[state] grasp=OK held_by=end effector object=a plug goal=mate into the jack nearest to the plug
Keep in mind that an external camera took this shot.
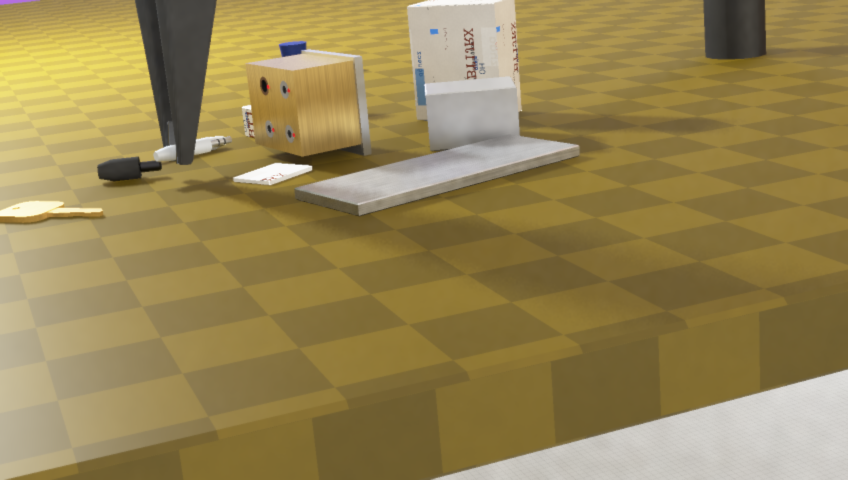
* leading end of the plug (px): (230, 139)
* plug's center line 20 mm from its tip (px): (197, 146)
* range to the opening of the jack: 65.6 cm
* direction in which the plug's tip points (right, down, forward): [0.74, -0.25, 0.62]
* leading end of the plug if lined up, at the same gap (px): (231, 136)
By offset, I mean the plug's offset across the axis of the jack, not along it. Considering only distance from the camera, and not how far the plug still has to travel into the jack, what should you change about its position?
Move it closer to the camera
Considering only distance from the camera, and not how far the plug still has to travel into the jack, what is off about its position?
It is too far from the camera
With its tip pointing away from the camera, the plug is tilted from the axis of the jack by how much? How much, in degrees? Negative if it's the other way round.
7.9
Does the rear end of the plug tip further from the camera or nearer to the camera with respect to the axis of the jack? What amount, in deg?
7.9° nearer
